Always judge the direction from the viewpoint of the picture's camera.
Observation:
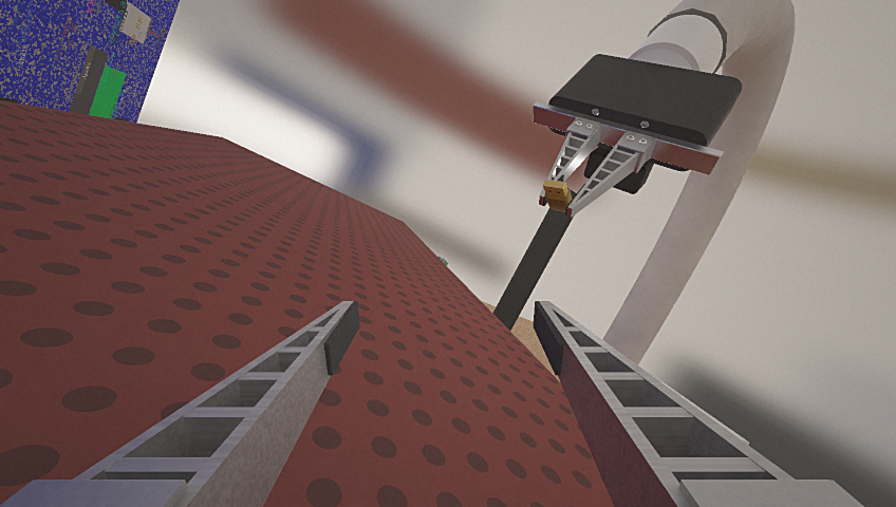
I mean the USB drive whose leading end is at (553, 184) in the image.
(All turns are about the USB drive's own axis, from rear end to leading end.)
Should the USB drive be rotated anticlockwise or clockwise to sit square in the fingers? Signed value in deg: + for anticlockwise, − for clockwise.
-12.8
